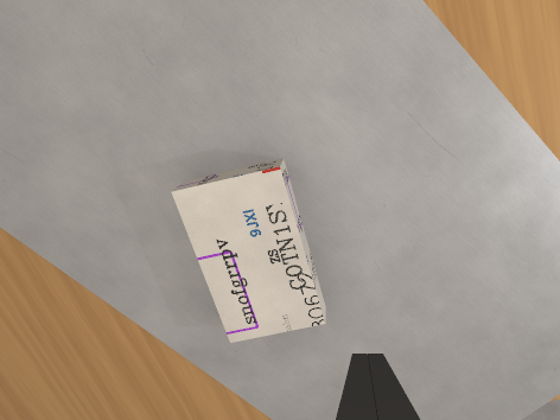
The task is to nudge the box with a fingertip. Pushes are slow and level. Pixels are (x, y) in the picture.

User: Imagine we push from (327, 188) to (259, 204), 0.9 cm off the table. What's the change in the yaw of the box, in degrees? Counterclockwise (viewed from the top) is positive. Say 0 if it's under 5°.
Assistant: 20
